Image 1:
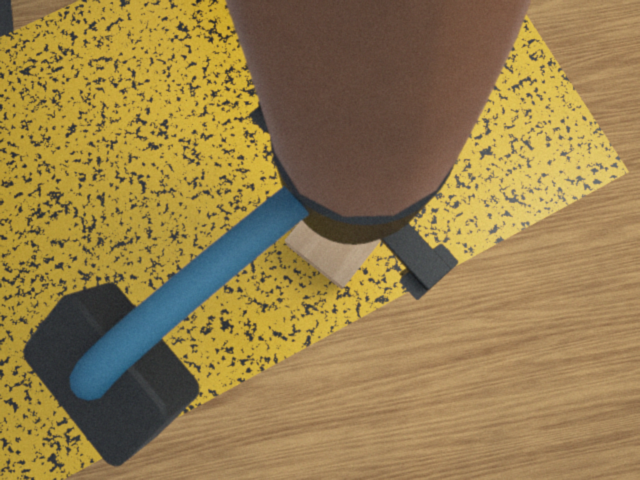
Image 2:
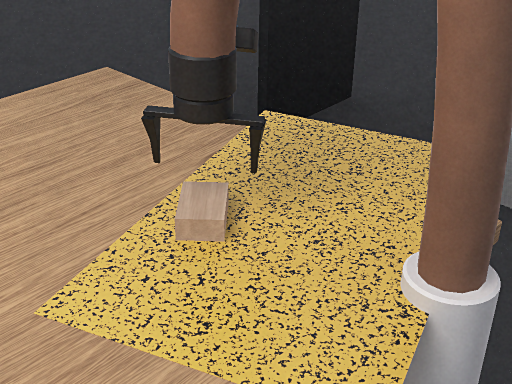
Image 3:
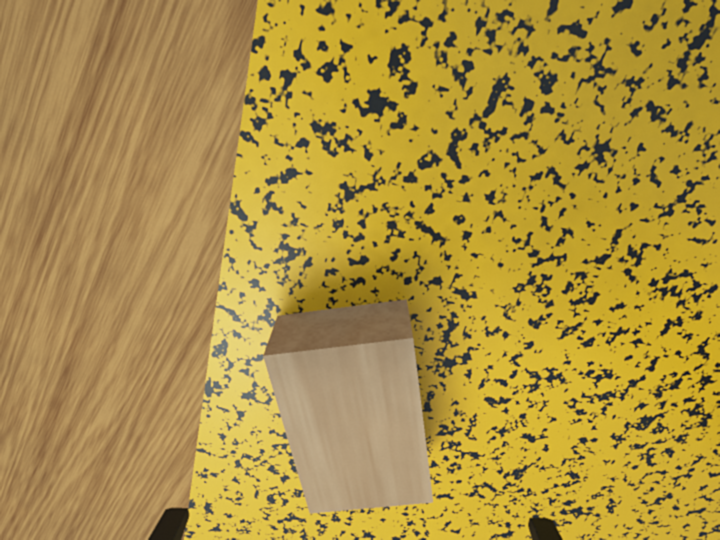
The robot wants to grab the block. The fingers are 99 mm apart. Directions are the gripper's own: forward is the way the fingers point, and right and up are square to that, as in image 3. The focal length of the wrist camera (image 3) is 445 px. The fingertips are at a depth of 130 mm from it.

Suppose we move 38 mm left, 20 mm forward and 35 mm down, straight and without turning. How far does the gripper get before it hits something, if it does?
All the way

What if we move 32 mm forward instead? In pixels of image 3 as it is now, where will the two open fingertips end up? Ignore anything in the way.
(221, 429) and (498, 436)

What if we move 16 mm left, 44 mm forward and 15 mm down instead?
(194, 434) and (444, 441)

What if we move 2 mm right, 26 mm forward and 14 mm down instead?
(225, 472) and (503, 479)
